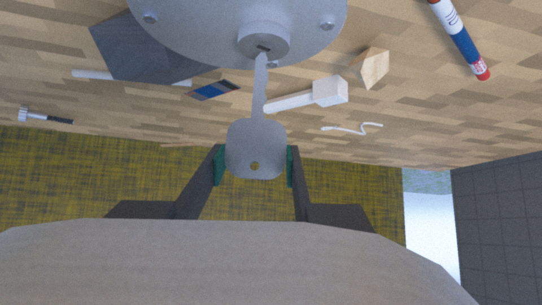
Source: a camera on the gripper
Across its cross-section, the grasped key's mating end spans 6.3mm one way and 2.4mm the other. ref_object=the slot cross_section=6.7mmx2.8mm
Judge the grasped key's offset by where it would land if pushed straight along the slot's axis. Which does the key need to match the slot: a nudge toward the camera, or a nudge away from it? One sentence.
It needs a nudge away from the camera.
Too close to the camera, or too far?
Too close.
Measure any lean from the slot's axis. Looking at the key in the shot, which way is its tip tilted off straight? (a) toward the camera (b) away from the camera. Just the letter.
a
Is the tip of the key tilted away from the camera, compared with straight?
No
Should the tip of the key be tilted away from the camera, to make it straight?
Yes
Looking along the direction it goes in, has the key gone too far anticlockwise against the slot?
Yes
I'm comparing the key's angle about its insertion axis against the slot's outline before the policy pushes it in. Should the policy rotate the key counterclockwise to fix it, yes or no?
No.
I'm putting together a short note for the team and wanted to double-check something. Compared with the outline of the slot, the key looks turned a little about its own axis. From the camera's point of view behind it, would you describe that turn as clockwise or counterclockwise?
Counterclockwise
